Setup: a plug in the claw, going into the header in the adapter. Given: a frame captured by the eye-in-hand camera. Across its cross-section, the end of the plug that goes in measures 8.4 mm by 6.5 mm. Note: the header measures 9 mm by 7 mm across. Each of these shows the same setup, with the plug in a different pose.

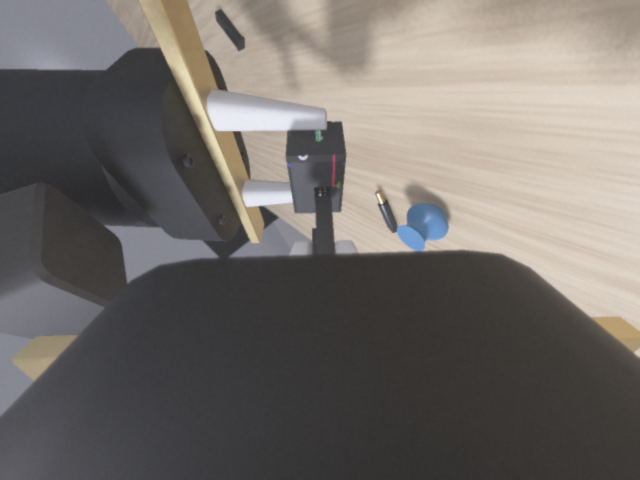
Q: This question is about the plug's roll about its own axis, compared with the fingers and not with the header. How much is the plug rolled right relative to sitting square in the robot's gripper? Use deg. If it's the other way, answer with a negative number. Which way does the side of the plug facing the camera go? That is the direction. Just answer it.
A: 0
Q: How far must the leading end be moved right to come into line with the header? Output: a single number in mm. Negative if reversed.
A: 0.0
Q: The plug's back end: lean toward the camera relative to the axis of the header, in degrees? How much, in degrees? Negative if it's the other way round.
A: 0
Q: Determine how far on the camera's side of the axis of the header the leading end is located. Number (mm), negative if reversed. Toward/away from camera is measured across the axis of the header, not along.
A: 0.0
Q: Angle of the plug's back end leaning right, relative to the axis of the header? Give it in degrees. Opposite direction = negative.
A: 0
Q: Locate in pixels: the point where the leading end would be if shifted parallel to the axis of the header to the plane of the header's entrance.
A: (322, 194)

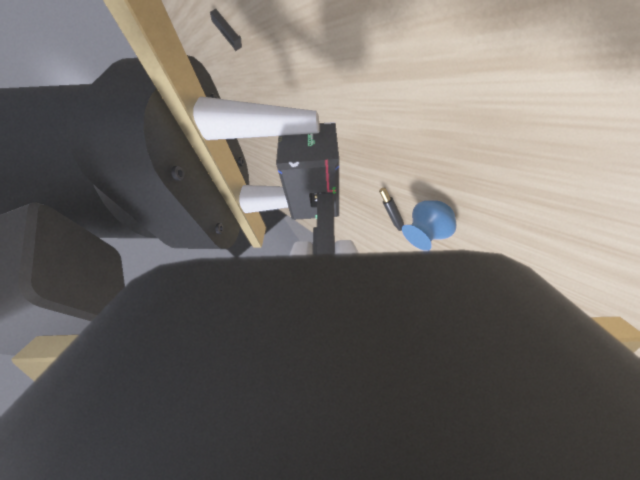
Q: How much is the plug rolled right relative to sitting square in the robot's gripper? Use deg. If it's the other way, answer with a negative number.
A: -2
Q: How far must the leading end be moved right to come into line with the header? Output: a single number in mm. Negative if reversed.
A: -2.9
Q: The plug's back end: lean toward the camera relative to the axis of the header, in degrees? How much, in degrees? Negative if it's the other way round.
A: -7
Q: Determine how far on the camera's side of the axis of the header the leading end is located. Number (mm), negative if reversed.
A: 1.0
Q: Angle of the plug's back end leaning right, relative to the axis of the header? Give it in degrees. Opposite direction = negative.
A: -3
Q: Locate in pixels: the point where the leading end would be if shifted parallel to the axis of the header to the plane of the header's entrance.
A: (325, 198)

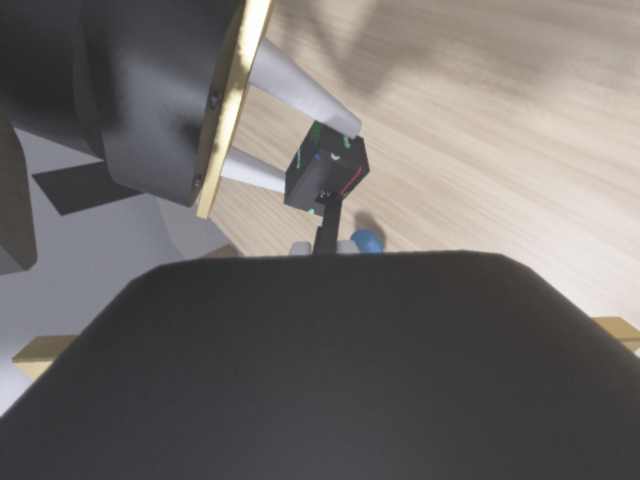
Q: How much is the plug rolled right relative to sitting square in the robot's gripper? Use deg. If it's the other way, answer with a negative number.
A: 9
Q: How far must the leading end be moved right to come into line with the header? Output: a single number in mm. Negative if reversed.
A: -2.7
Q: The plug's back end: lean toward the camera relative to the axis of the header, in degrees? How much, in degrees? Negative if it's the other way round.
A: 7
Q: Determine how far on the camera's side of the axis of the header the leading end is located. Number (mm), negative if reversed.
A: -2.2
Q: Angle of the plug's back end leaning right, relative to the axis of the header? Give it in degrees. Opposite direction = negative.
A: -10
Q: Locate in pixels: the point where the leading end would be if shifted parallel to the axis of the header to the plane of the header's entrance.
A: (332, 200)

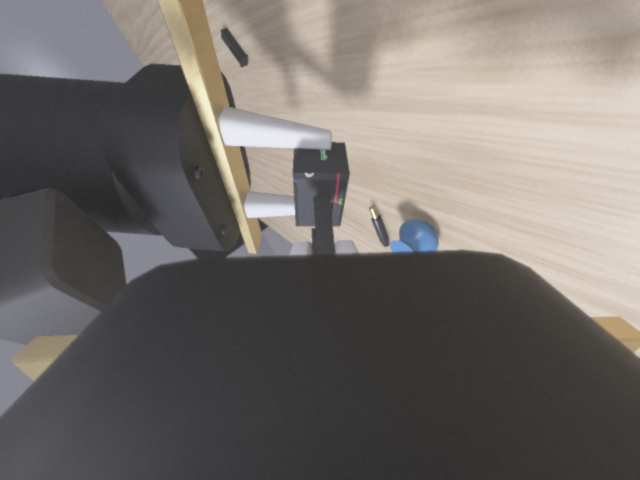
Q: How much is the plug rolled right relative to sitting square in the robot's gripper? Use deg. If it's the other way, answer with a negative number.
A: 0
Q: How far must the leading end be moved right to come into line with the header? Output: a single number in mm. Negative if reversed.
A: 1.1
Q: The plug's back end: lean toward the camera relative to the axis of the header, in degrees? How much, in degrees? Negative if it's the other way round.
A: -5
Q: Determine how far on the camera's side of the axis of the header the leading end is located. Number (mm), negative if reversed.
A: 8.2
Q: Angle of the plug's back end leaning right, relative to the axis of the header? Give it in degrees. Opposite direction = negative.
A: 1
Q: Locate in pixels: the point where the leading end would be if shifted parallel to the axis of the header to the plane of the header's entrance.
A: (321, 196)

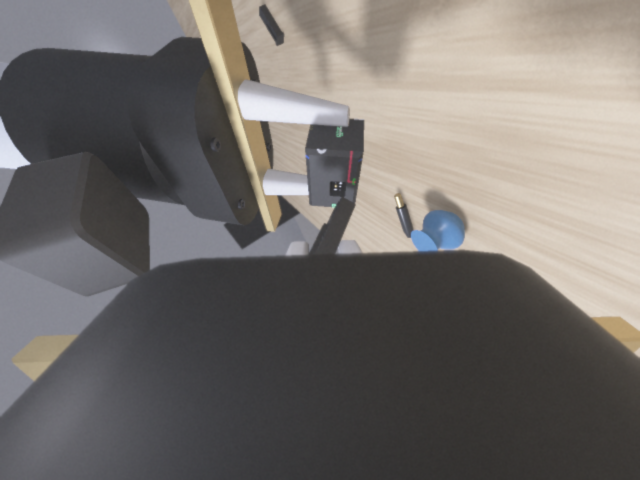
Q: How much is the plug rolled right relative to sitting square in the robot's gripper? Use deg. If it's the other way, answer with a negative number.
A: 20
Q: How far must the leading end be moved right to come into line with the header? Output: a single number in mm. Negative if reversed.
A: -3.7
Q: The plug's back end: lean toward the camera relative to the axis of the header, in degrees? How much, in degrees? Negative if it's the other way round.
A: 0
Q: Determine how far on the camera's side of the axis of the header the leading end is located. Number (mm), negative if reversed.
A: 1.2
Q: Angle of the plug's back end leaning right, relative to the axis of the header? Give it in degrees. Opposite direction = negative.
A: -16
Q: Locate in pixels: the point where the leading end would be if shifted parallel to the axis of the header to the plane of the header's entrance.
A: (346, 187)

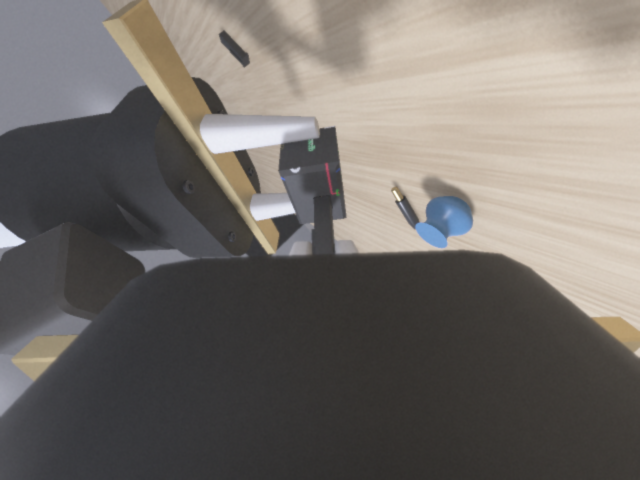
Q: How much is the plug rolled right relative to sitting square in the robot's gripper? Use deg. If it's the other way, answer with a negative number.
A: -9
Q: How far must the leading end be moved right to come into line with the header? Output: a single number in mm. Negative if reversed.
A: 0.1
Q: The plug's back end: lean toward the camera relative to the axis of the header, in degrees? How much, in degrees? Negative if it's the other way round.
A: 0
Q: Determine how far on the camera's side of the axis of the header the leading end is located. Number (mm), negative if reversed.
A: 0.3
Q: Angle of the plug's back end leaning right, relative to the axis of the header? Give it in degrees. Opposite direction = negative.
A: 0
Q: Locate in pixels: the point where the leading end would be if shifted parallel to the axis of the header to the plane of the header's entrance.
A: (323, 202)

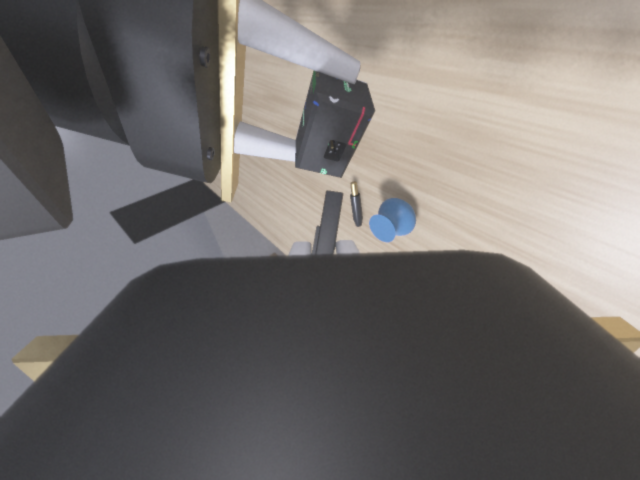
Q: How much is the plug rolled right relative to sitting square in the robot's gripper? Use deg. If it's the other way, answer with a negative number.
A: -2
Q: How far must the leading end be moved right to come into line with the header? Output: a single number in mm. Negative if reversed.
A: 1.7
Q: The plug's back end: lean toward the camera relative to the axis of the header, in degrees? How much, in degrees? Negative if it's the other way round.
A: -23
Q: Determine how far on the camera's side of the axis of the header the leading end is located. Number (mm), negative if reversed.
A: -5.3
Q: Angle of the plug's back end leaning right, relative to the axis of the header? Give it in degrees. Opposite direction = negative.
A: -14
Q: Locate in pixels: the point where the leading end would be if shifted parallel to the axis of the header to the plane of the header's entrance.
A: (331, 162)

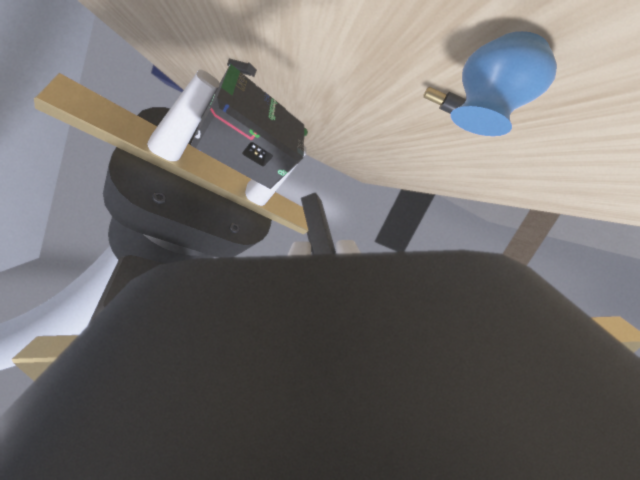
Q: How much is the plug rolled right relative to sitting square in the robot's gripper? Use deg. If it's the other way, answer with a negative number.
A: -17
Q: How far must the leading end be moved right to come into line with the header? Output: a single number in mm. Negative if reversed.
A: -21.0
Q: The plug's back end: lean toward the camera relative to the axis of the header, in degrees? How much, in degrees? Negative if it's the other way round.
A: -9
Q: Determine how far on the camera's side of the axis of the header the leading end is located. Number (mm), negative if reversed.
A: -12.4
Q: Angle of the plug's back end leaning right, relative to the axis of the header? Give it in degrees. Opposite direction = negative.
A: 14
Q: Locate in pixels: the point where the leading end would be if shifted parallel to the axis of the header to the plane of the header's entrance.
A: (311, 186)
